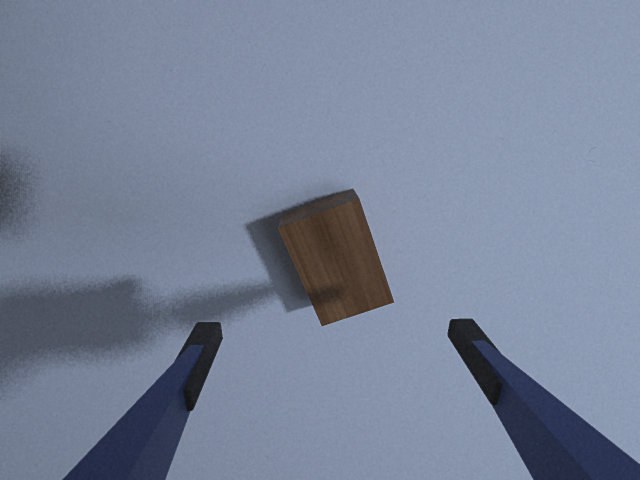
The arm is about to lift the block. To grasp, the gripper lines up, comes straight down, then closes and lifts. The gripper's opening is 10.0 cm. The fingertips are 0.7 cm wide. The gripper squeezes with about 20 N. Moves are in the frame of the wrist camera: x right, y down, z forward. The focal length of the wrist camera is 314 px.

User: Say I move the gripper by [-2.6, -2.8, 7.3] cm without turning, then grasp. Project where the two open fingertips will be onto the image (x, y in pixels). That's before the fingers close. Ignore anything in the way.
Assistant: [217, 258] and [365, 257]

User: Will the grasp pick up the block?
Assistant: No.
